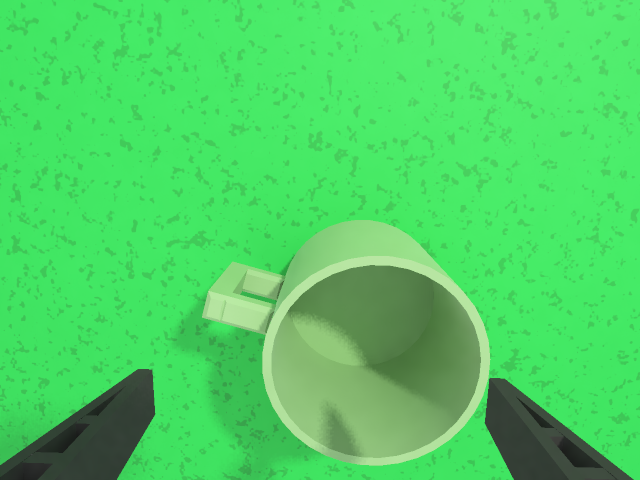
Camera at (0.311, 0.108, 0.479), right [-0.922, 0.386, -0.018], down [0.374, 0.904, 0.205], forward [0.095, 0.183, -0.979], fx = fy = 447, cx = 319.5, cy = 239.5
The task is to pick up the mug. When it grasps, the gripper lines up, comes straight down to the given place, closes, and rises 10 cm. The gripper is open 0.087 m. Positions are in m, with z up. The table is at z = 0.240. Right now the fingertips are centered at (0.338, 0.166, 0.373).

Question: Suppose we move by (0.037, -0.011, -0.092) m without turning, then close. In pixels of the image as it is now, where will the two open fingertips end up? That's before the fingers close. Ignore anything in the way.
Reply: (149, 293) and (335, 297)

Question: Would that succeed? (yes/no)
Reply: yes

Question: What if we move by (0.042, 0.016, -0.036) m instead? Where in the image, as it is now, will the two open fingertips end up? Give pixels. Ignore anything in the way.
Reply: (108, 416) and (353, 422)

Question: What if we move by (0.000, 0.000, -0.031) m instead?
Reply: (189, 341) and (454, 348)
